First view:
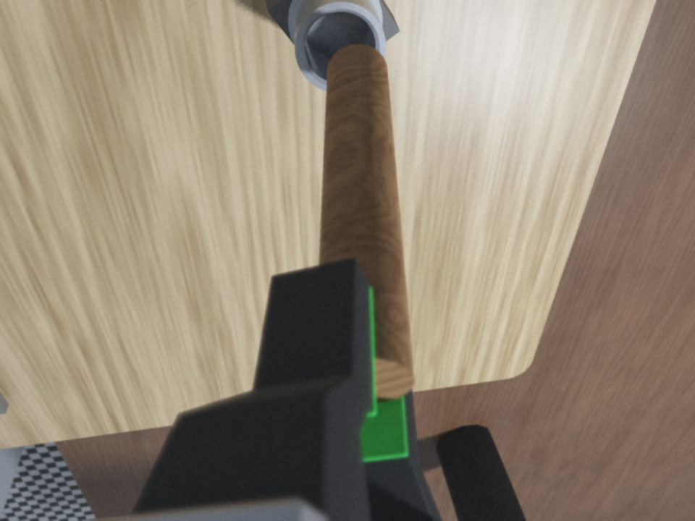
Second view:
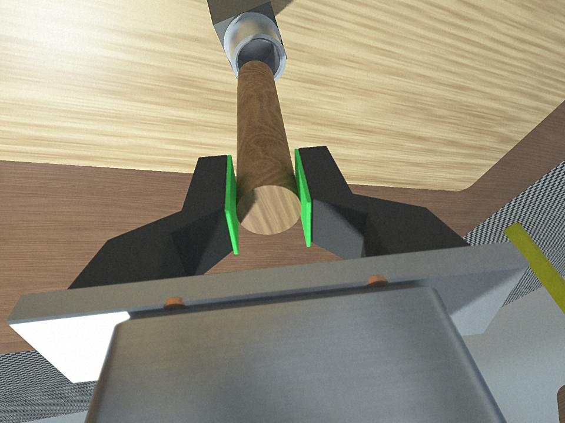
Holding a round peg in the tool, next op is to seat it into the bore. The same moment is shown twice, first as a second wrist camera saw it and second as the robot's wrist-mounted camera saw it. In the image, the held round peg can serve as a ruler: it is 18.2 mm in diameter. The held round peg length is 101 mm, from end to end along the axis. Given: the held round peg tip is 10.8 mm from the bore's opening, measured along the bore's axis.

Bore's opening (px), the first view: [340, 50]
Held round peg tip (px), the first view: [357, 72]
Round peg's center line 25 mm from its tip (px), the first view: [358, 124]
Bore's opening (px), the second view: [259, 62]
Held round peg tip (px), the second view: [255, 79]
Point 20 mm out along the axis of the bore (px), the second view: [266, 81]
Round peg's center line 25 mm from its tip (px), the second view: [257, 99]
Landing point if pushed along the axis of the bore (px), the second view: [252, 69]
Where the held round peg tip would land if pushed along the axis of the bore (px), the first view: [354, 58]
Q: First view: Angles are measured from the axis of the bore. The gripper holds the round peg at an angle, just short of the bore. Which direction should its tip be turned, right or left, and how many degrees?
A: Left, 6 degrees
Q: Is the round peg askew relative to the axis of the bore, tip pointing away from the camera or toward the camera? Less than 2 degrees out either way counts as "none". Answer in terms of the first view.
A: Toward
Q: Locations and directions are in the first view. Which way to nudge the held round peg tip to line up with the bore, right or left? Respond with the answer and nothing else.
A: Left
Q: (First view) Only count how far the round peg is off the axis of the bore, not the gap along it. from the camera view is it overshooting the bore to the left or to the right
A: to the right
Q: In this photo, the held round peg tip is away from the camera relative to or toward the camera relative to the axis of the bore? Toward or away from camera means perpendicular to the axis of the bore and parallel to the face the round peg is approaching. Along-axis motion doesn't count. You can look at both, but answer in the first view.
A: Away
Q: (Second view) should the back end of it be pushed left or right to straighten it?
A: right
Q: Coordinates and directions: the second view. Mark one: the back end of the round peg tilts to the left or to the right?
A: left
